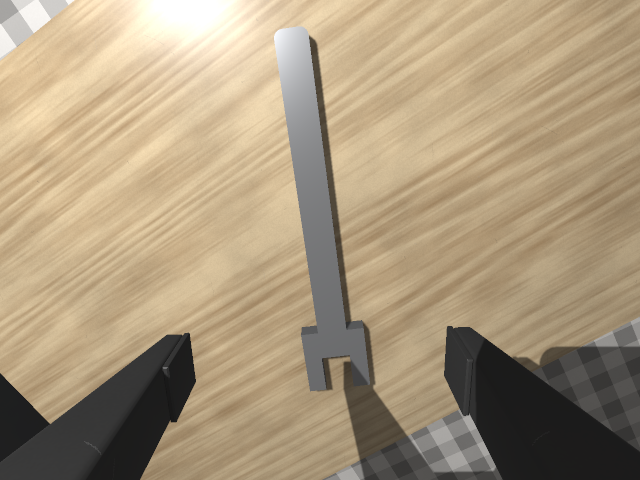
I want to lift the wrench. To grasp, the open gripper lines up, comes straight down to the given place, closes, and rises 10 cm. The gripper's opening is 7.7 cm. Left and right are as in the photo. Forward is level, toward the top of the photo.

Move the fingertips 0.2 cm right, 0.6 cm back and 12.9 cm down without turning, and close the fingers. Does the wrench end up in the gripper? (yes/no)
yes

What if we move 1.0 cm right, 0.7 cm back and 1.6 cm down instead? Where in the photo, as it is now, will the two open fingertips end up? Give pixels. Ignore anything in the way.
(236, 350) and (458, 344)

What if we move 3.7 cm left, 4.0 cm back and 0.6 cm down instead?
(100, 449) and (322, 444)

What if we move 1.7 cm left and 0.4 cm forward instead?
(137, 344) and (391, 337)

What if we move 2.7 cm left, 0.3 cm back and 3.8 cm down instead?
(154, 311) and (348, 306)

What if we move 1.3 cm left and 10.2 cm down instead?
(226, 253) and (368, 249)

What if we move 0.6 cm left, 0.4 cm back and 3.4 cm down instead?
(204, 317) and (403, 312)

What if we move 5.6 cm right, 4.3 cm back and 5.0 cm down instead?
(357, 380) and (529, 376)
